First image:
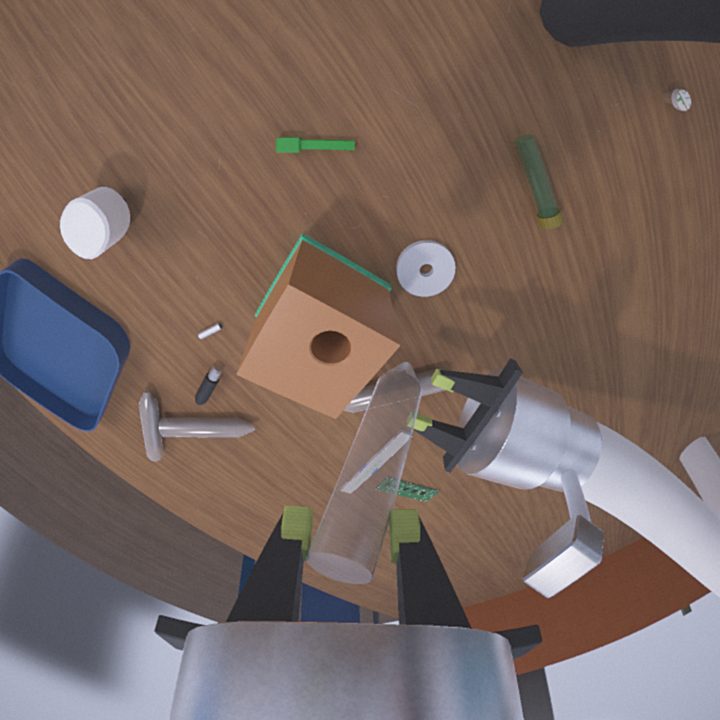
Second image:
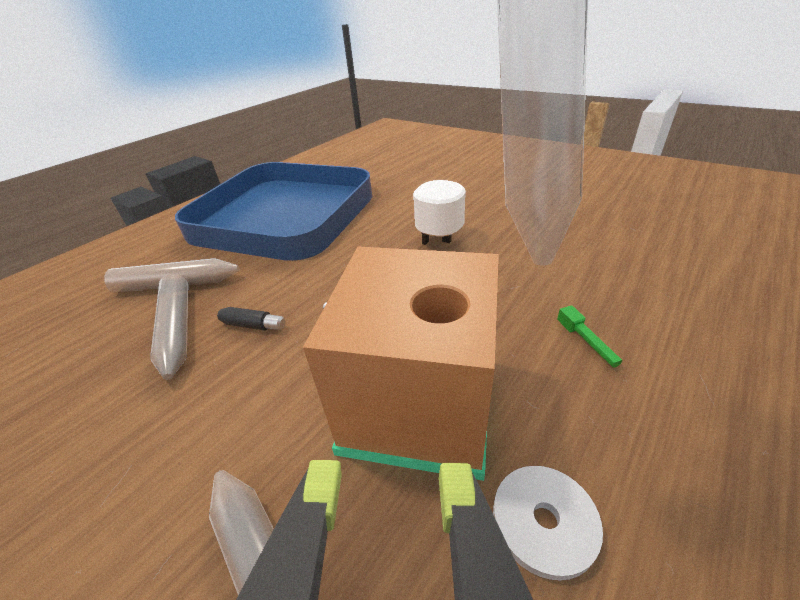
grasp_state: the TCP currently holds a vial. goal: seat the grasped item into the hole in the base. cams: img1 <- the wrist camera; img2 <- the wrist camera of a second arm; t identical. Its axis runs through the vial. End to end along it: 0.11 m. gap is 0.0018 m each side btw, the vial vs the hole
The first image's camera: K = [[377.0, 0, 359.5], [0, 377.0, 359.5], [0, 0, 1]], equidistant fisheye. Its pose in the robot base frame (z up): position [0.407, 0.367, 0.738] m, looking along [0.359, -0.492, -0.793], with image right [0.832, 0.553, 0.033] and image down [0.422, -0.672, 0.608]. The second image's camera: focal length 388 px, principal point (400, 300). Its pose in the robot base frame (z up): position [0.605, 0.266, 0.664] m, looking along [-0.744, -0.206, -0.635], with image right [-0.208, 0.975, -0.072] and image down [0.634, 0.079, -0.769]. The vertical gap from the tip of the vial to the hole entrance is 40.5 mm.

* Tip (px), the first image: (406, 366)
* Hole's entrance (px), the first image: (330, 348)
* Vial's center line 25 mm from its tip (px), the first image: (396, 397)
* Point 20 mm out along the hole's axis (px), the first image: (329, 369)
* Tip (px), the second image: (543, 262)
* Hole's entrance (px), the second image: (439, 302)
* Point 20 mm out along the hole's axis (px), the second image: (439, 266)
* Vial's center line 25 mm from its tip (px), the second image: (542, 181)
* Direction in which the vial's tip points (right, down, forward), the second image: [0.14, 0.92, 0.37]
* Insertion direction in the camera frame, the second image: [0.07, 0.77, 0.64]
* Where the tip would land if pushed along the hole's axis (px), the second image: (525, 349)
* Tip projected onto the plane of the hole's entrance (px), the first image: (397, 323)
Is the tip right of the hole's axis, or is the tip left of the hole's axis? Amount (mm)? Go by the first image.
41.0 mm right
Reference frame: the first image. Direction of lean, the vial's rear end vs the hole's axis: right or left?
Left
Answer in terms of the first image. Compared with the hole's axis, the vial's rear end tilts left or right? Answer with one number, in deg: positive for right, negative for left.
-17
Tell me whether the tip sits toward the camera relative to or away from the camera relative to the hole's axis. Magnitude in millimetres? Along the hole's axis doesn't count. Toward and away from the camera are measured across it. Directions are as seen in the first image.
14.6 mm toward
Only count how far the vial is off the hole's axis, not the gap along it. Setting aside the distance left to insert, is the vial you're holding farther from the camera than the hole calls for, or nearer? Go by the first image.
Nearer
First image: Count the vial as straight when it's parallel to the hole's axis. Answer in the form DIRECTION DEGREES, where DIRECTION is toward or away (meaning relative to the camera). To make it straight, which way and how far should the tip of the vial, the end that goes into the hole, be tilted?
toward 4
